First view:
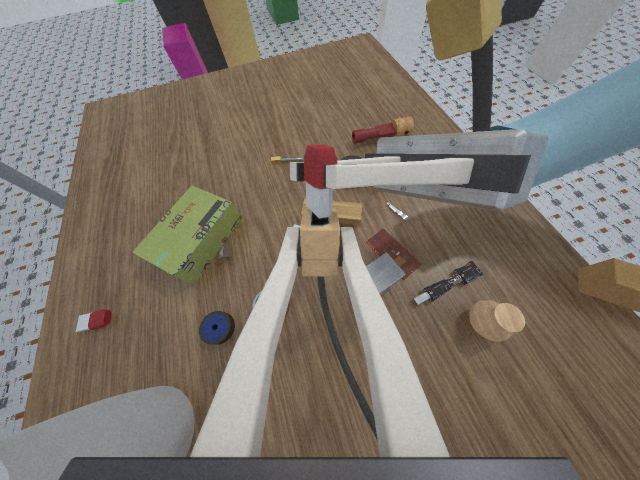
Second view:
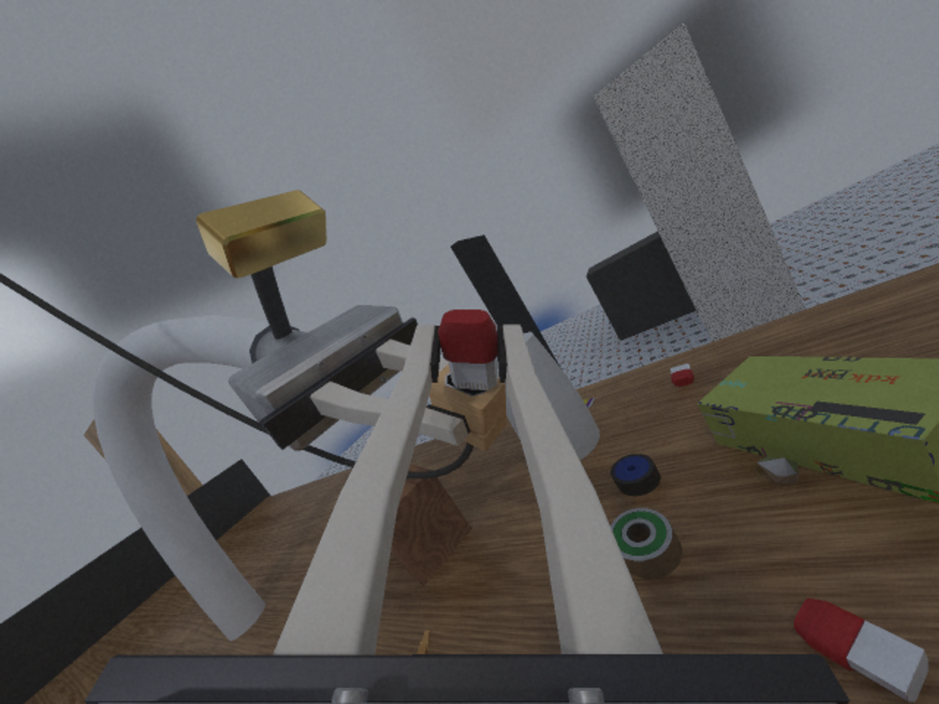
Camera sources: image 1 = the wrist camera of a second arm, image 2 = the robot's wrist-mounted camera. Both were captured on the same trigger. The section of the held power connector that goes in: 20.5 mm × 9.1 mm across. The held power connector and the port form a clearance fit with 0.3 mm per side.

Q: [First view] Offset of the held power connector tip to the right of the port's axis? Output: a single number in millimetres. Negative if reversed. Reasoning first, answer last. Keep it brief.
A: Leading end at [319, 210], port at [319, 218]
Gap along the axis ≈ 2.4 mm
Pushed straight in, it lands at [319, 214]
Its miss has a component of 0.4 px to the left
Scale that way ≈ 1.72 px/mm
Offset = 0.4 / 1.72 = 0.2 mm
So: -0.2
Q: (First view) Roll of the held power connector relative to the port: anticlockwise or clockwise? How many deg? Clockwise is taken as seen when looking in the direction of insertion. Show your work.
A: Across its leading end, its midline runs from [312, 212] to [326, 209]
Matched to the port, that would run from [311, 210] to [327, 211]
So it's rolled about 23° anticlockwise
So: Anticlockwise, 23°
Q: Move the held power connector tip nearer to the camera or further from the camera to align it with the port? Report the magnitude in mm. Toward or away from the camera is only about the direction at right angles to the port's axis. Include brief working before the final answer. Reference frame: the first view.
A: The first view: leading end at [319, 210], port at [319, 218]
The second view: leading end at [474, 382], port at [465, 383]
Let g be the gap along the axis, d the offset away from the first view's camera, and s the offset to the right in the first view
s ≈ -0.3 mm
In the first view it looks 4.2 mm out along the axis: 0.92 g + 0.39 d = 4.2
In the second view it looks 4.0 mm across the axis (right is positive): 0.76 d - 0.65 s = 4.0
Solving: g = 2.4 mm, d = 5.0 mm
So: Nearer, 5.0 mm
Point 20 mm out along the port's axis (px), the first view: [319, 182]
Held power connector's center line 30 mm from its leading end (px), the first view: [320, 156]
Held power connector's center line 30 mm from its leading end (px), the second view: [466, 326]
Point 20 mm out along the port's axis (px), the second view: [461, 348]
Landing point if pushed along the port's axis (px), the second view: [474, 386]
